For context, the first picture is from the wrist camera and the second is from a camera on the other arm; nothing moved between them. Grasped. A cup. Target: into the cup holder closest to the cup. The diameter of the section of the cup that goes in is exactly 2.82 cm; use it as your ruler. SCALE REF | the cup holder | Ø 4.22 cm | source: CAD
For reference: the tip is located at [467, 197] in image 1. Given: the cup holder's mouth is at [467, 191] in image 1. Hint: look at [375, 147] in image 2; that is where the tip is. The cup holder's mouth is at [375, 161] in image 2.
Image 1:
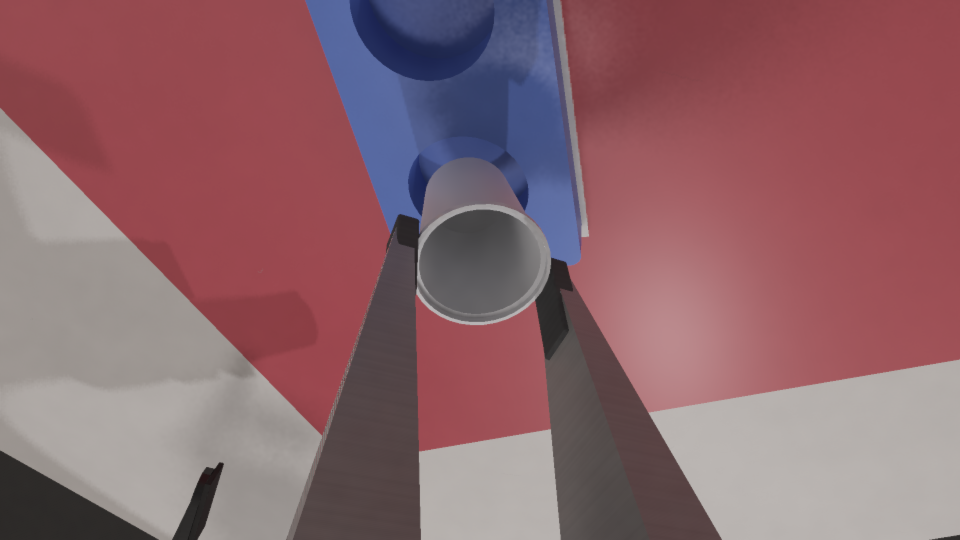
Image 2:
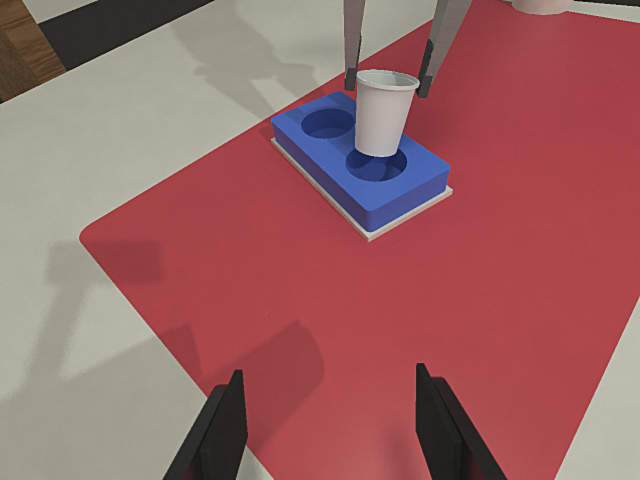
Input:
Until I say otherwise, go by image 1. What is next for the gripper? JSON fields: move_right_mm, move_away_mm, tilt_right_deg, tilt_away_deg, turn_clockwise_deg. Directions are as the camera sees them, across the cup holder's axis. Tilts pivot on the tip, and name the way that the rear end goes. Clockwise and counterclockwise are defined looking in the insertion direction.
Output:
{"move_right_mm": -0.5, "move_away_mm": 3.5, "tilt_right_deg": -11, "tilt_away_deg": 11, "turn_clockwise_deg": 0}
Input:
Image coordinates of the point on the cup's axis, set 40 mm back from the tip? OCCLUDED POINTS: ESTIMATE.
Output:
[479, 259]
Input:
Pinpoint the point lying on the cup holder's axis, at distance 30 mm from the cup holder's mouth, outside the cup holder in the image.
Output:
[453, 244]
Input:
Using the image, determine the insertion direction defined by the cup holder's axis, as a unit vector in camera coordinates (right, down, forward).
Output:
[0.14, -0.64, 0.75]
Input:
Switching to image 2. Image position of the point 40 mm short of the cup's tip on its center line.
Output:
[386, 85]
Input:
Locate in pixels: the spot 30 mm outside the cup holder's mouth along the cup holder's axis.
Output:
[376, 122]
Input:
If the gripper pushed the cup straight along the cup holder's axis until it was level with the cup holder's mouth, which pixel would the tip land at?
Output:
[375, 158]
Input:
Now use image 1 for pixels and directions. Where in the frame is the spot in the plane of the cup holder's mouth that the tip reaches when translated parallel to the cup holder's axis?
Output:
[471, 183]
